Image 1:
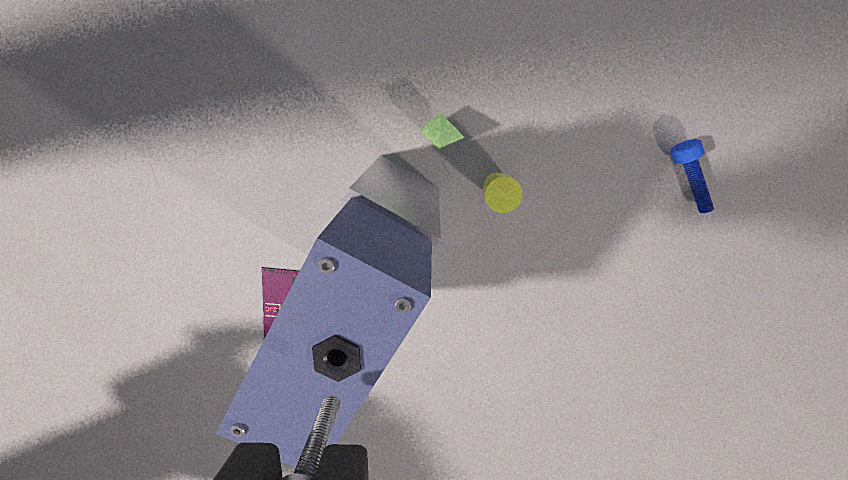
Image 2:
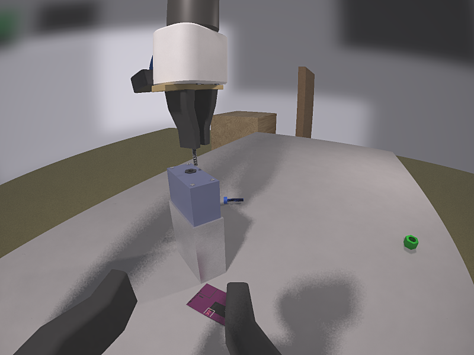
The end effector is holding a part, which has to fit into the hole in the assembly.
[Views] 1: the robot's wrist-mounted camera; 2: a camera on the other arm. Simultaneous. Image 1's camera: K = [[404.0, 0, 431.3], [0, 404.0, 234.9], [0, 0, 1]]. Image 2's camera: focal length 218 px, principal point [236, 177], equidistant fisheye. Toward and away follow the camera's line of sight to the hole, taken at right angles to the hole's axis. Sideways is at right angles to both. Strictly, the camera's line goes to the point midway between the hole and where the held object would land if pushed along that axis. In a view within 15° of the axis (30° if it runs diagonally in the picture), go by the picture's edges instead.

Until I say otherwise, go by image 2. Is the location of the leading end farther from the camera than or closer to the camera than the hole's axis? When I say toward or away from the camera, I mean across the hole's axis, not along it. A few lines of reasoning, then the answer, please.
Image 2: leading end at [195, 165], hole at [190, 170]
Image 1: leading end at [332, 402], hole at [336, 359]
Let g be the gap along the axis, d the offset away from image 2's camera, and s the offset to the right in image 2
s ≈ 6.7 mm
In image 2 it looks 5.2 mm out along the axis: 0.94 g + 0.34 d = 5.2
In image 1 it looks 10.7 mm out along the axis: 0.61 g - 0.67 d + 0.42 s = 10.7
Solving: g = 7.4 mm, d = -5.1 mm
So: closer
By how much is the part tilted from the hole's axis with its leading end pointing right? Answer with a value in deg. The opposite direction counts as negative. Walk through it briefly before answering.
Leading end at [195, 165]
10 mm back along its center line: [194, 157]
If it were straight, that would be at [195, 157]
The difference has a component of 0.5 px left
At about 0.87 px/mm, that's 0.5 / 0.87 = 0.6 mm
Its back end leans asin(0.6 / 10) = 3° that way, so its leading end points right
So: 3
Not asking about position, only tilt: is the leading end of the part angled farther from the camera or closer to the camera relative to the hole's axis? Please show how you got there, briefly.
If it were straight, the part would be seen about 71° from end-on
It's seen about 74° from end-on
Its back end leans 74 - 71 = 3° farther from the camera, so its leading end points closer to the camera
So: closer
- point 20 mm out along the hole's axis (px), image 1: [316, 411]
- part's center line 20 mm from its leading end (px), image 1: [310, 460]
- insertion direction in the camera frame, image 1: [0.01, -0.32, 0.95]
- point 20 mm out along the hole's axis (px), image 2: [189, 154]
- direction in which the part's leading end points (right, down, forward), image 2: [0.06, 0.93, 0.35]
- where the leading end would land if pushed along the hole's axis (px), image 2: [196, 171]
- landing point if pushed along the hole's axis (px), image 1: [338, 384]
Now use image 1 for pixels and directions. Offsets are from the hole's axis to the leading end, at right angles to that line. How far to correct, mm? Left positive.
2.9 mm
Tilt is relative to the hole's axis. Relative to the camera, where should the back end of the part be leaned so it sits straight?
Away from the camera
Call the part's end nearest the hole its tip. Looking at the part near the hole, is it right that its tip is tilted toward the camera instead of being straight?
No
